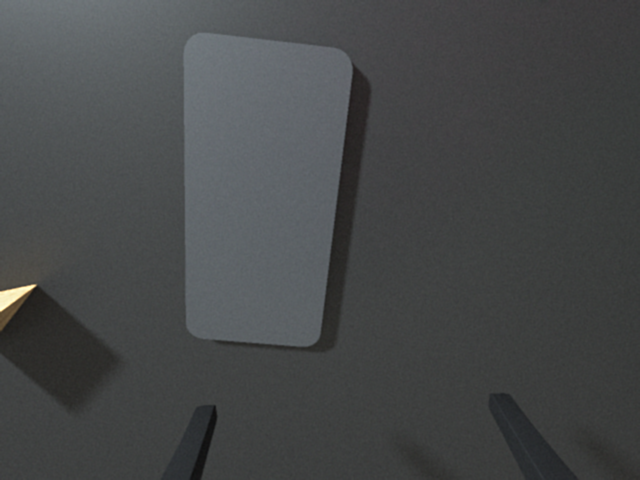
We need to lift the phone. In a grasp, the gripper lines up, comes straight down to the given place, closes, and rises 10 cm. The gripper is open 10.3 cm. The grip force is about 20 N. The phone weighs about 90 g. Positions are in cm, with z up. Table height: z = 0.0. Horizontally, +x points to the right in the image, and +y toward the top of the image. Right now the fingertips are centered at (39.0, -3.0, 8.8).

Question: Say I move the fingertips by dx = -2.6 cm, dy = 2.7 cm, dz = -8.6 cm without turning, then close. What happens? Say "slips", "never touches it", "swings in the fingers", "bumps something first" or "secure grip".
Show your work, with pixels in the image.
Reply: Open fingertips: (198, 255) and (386, 248)
Their height above the table: 0.1 cm
Way in: a finger hits the phone at (193, 256).
Answer: bumps something first
